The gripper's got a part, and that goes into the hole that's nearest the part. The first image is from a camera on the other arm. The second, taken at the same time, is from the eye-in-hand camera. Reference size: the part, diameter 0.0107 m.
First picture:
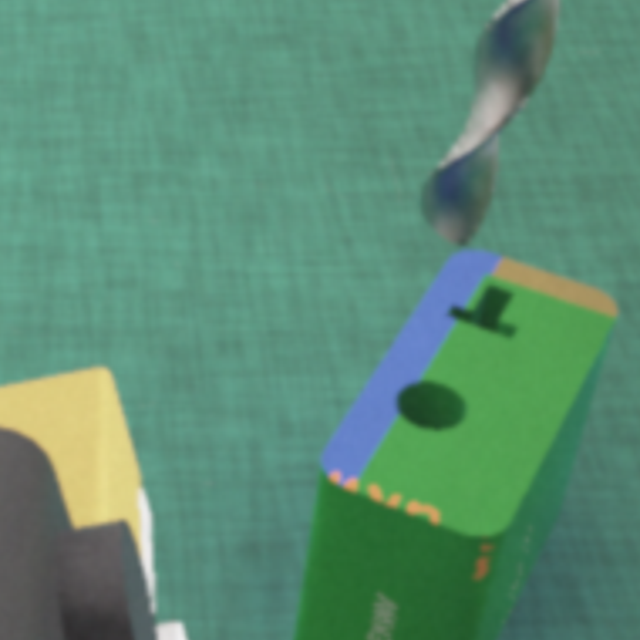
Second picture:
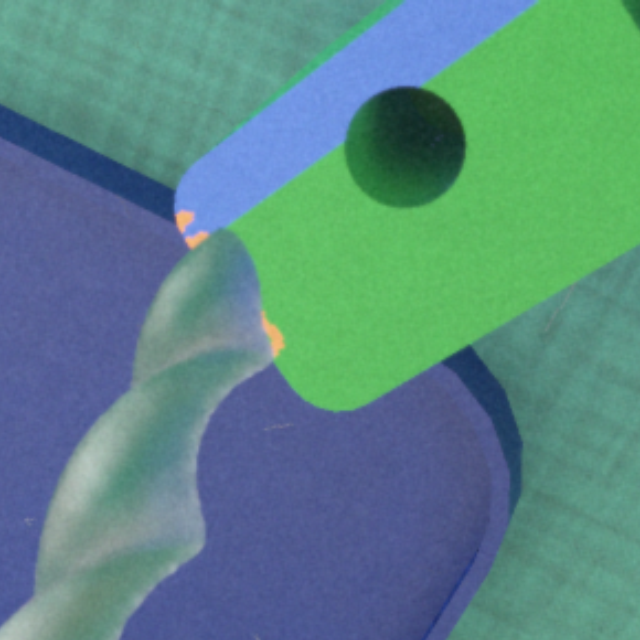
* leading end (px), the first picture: (444, 225)
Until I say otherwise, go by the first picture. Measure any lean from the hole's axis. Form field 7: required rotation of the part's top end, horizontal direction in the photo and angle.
Left, 8°
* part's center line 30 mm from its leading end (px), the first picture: (506, 66)
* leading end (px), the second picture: (231, 288)
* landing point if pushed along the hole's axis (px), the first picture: (407, 413)
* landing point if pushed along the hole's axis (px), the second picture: (357, 148)
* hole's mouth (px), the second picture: (404, 148)
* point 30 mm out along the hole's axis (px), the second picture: (323, 246)
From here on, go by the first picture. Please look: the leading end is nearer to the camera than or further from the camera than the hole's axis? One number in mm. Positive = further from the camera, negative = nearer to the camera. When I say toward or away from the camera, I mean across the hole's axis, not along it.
-3.2
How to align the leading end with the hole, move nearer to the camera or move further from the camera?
further
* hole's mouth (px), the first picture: (431, 405)
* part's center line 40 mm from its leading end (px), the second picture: (115, 548)
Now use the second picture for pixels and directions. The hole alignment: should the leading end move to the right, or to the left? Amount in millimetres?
right, 4.8 mm
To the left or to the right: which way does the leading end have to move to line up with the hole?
right
